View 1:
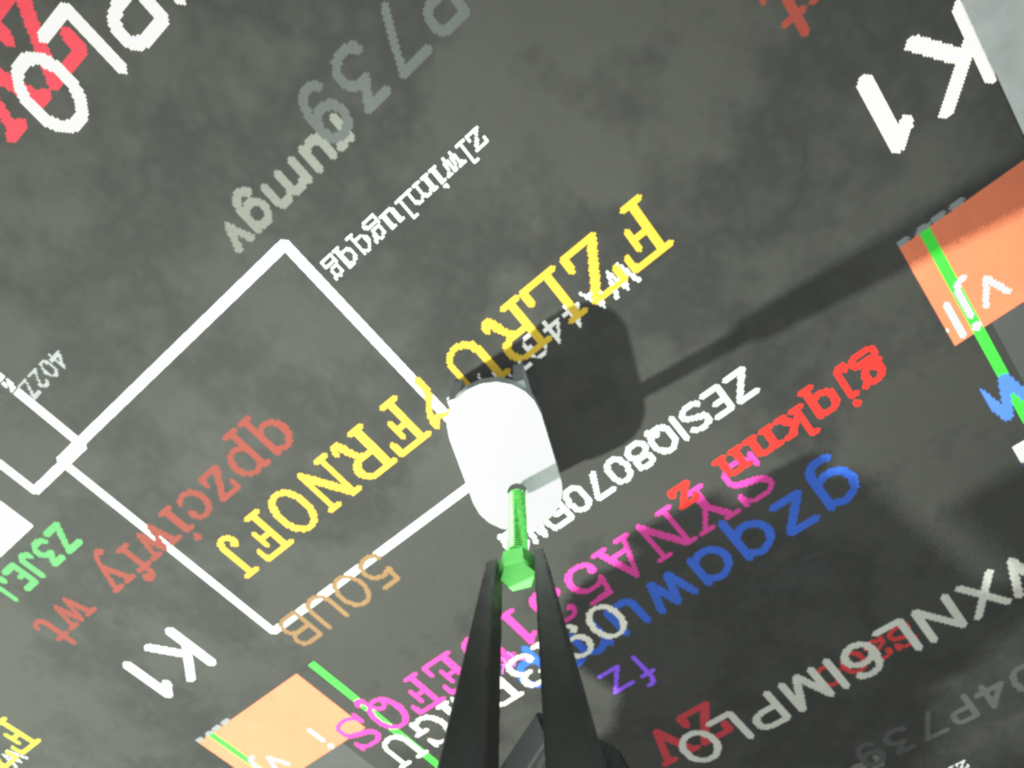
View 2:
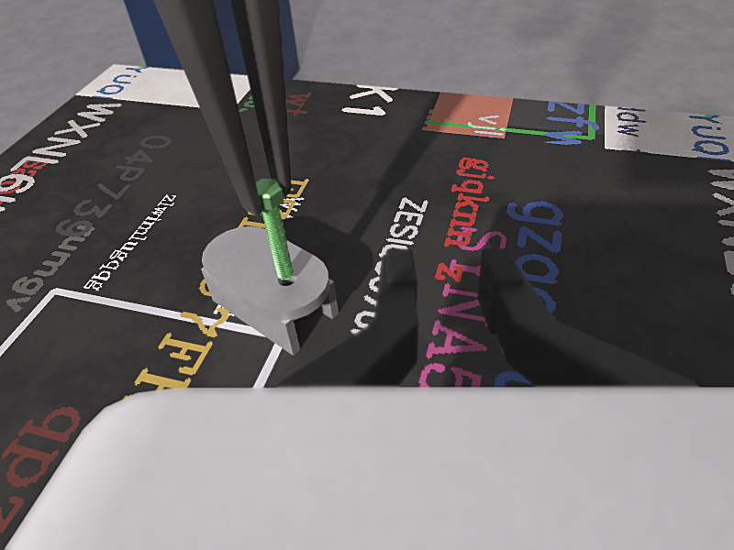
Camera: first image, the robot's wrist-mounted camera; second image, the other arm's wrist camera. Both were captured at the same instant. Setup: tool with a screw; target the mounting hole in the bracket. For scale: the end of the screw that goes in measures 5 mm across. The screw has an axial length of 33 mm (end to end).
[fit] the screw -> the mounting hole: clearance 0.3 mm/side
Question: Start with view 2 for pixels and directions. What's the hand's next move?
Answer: It's lined up and straight, so push it straight in.
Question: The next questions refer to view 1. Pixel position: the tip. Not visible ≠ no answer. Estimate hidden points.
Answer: [517, 496]
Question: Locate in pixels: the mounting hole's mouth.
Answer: [517, 491]
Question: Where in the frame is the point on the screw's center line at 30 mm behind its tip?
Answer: [517, 568]
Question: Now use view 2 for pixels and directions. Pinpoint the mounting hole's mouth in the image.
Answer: [286, 279]
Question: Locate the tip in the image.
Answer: [285, 274]
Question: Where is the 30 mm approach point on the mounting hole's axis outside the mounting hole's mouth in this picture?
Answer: [268, 201]
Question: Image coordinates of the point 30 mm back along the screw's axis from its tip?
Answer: [266, 194]
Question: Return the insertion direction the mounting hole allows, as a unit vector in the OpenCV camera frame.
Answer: [0.06, 0.70, 0.71]
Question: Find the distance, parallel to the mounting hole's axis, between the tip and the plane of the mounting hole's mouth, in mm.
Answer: 2 mm
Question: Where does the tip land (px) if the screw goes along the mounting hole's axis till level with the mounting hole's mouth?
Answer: [286, 279]
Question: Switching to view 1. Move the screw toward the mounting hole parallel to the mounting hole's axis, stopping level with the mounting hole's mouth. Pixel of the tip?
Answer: [516, 492]
